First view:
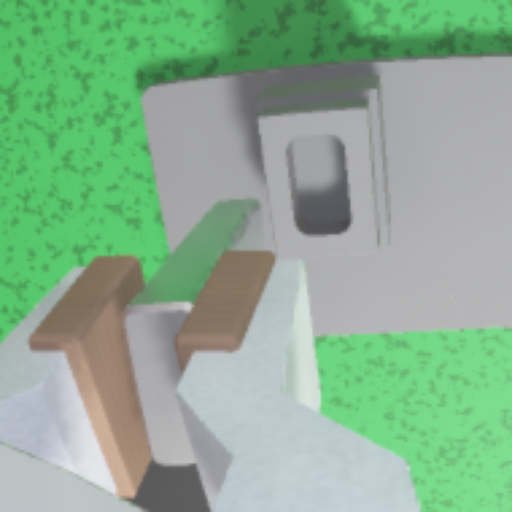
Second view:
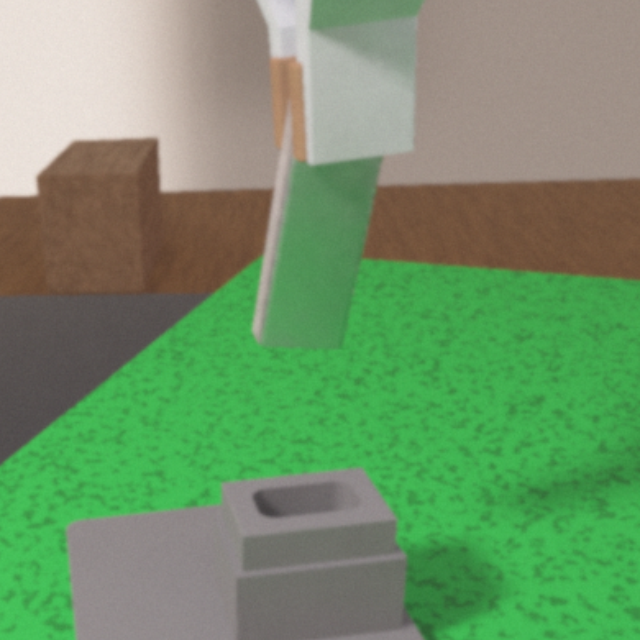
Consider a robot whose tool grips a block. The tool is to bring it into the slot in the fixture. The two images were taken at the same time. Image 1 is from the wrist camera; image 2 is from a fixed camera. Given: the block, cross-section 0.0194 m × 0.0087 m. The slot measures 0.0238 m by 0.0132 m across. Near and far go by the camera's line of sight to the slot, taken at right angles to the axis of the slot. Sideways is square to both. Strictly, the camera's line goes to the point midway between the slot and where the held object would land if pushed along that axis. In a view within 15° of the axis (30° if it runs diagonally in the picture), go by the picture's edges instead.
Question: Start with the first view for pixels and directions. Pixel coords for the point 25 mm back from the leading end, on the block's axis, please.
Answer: (218, 296)
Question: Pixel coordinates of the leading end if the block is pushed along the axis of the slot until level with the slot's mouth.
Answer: (274, 189)
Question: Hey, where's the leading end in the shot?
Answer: (242, 251)
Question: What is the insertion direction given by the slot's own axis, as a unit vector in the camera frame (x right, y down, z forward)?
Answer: [0.02, -0.49, 0.87]
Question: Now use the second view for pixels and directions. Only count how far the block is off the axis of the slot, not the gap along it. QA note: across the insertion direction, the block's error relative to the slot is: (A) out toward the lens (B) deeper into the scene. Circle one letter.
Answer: B
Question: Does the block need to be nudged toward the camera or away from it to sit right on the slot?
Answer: Toward it
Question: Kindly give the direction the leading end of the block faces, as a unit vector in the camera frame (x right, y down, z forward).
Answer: [-0.09, 0.86, 0.50]
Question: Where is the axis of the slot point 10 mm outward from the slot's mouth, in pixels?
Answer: (306, 460)
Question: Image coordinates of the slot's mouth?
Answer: (305, 499)
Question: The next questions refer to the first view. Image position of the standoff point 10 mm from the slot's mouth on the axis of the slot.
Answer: (313, 201)
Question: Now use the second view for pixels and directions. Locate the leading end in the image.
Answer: (296, 340)
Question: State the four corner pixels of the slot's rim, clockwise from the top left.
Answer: (248, 490), (347, 479), (365, 508), (261, 519)
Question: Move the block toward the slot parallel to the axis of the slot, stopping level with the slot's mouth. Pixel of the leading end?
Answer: (294, 478)
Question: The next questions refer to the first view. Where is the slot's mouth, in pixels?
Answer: (319, 186)
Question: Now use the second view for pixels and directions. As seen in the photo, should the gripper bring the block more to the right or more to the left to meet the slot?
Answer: It should bring it more to the right.
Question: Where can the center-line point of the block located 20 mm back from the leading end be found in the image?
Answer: (312, 255)
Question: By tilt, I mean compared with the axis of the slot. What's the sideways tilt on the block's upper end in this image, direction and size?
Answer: Right, 9°
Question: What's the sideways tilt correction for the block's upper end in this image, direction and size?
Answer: Left, 9°
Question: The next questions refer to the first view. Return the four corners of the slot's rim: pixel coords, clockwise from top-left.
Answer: (283, 137), (343, 132), (353, 233), (296, 237)
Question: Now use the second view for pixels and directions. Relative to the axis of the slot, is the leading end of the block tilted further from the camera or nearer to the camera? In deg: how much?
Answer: 3 deg further
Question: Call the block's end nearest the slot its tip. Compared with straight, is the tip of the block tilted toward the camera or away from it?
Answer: The tip is tilted 3° away from the camera.
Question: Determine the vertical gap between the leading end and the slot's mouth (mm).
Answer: 35.1
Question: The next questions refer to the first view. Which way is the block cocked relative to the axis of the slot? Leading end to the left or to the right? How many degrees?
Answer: 1 deg left
